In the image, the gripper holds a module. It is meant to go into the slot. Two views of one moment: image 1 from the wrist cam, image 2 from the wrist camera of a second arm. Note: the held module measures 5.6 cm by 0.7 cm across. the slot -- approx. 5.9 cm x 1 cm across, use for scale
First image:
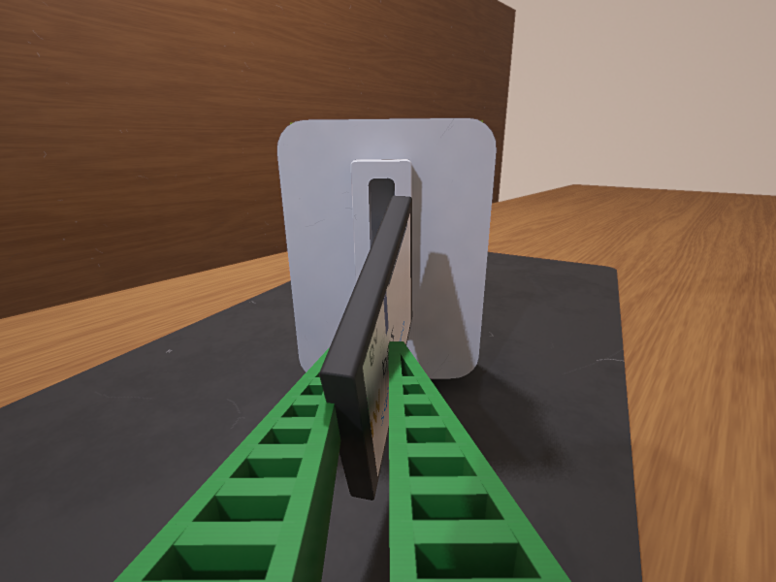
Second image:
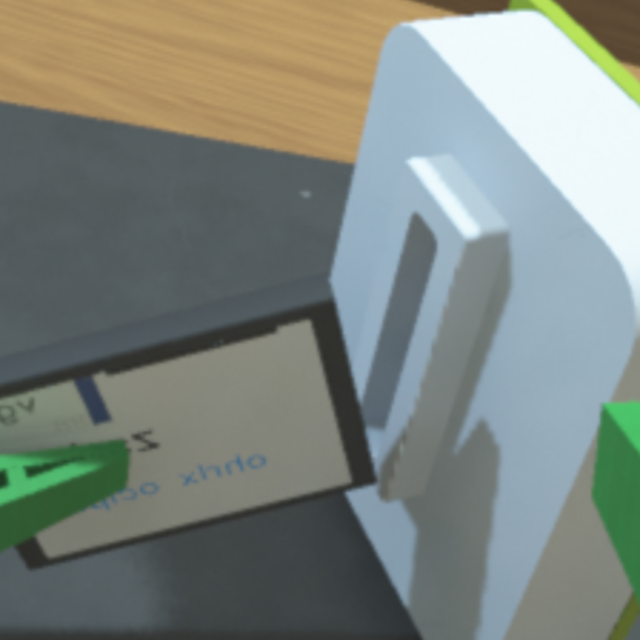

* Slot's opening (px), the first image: [382, 253]
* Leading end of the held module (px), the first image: [403, 264]
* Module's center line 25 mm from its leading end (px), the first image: [390, 310]
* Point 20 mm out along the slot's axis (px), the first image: [381, 269]
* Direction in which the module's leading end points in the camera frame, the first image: [0.20, -0.63, 0.75]
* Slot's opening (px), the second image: [393, 342]
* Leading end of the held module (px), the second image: [354, 385]
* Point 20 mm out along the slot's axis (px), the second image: [297, 360]
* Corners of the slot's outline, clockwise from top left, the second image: [413, 206], [439, 241], [375, 462], [355, 425]
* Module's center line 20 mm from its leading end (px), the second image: [249, 412]
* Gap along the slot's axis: 11.8 mm
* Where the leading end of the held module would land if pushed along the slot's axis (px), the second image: [411, 373]
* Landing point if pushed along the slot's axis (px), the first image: [402, 255]
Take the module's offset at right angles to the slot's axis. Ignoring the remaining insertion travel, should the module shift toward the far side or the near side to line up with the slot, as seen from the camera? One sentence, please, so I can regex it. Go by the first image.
It should shift toward the near side.
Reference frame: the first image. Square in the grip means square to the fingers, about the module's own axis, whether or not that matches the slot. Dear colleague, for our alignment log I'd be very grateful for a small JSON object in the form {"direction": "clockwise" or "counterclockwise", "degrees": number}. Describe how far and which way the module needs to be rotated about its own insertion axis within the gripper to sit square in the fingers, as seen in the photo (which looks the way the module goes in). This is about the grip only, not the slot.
{"direction": "clockwise", "degrees": 2}
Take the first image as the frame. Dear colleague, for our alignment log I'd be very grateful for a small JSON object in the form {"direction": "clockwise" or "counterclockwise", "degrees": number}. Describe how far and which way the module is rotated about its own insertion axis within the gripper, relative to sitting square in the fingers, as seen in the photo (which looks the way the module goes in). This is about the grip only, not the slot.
{"direction": "counterclockwise", "degrees": 2}
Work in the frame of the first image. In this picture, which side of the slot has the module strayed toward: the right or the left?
It has strayed toward the right.
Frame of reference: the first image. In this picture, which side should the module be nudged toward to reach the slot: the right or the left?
It should be nudged toward the left.
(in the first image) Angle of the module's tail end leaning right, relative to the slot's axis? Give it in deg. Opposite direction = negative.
-12
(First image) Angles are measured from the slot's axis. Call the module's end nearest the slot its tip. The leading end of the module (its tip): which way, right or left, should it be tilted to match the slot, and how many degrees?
Left, 12°
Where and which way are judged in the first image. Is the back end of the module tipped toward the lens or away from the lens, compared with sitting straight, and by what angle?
Away from the lens, 19°
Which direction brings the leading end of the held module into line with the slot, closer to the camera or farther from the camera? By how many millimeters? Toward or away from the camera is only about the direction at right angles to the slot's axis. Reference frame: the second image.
4.5 mm farther
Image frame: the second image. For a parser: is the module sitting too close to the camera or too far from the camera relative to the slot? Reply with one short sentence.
It is too close to the camera.
